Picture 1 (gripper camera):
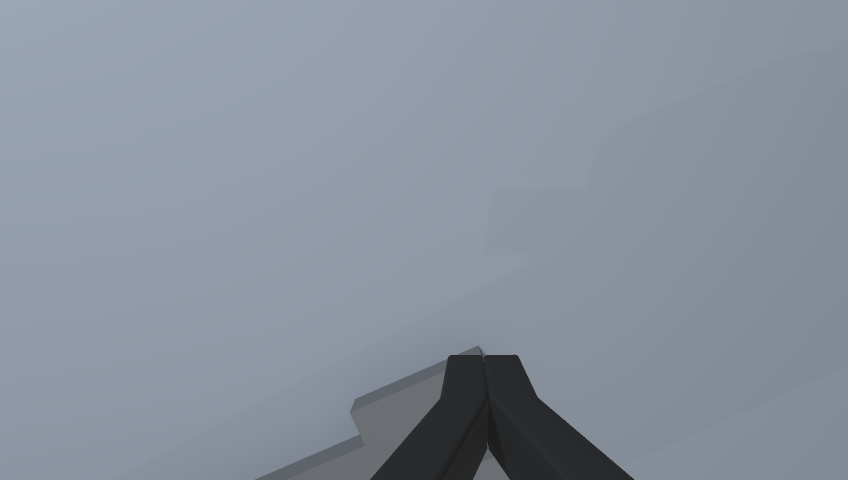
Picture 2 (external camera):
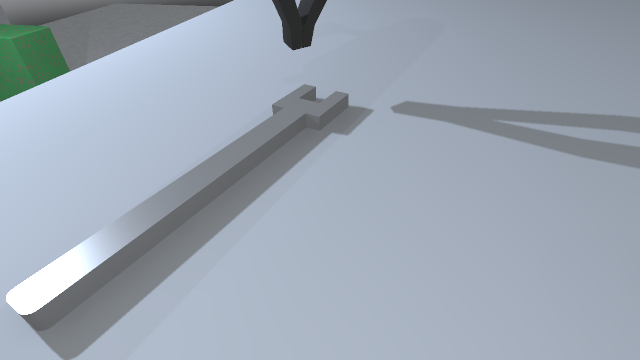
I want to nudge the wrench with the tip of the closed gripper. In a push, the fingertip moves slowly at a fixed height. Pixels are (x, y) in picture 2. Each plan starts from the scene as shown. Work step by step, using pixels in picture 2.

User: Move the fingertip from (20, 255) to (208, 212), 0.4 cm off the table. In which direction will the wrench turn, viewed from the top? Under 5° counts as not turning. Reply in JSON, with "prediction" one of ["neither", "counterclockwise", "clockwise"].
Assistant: Center of mass: (240, 157)
Looking along the push, its line passes 4.4 cm right of the center of mass.
Pushing on the right turns it counterclockwise.
Answer: {"prediction": "counterclockwise"}

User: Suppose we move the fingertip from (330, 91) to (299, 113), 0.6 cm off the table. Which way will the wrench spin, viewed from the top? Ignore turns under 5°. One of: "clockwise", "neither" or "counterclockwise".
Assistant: Center of mass: (240, 157)
The line of the push goes through the center of mass.
That leaves almost no lever to turn it.
Answer: neither

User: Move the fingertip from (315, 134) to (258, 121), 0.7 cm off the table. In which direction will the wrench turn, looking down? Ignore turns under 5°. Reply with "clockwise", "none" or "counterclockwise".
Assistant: Center of mass: (240, 157)
Looking along the push, its line passes 4.2 cm right of the center of mass.
Pushing on the right turns it counterclockwise.
Answer: counterclockwise
